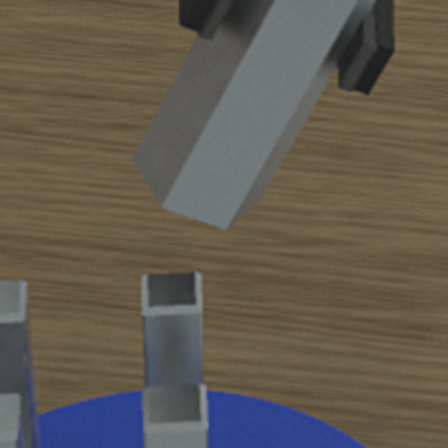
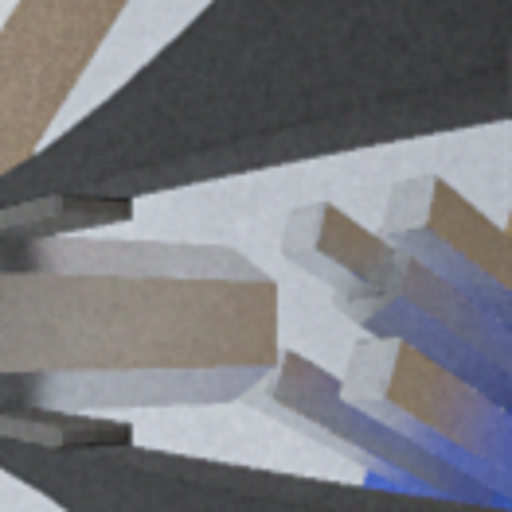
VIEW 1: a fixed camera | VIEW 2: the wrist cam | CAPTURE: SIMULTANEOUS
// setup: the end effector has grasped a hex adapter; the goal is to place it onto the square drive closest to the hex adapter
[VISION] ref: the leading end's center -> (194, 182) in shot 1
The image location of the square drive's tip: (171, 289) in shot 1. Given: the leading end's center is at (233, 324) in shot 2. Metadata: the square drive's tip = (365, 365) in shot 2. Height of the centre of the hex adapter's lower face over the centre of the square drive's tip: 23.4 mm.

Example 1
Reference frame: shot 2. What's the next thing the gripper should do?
Tilt the hex adapter's rear end 22.3° up in the image and 9.9° away from the camera, pivoting on its leading end. Twist it 3.7° counterclockwise, as seen from its rear end. Shift the hex adapter 4.4 mm up in the image. Then guide it straight on.
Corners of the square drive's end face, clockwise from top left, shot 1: (146, 273), (196, 271), (197, 305), (146, 307)
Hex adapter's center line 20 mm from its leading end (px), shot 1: (249, 84)
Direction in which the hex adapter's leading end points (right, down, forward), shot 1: [-0.44, 0.78, 0.45]
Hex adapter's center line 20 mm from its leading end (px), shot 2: (104, 323)
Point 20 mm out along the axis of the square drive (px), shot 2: (269, 307)
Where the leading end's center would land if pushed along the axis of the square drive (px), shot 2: (349, 391)
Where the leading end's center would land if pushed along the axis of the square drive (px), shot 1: (197, 296)
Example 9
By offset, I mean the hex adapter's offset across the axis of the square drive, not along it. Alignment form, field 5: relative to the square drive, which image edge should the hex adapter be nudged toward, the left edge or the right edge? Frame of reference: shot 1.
Left edge
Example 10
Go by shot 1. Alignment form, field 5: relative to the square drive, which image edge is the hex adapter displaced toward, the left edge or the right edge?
Right edge
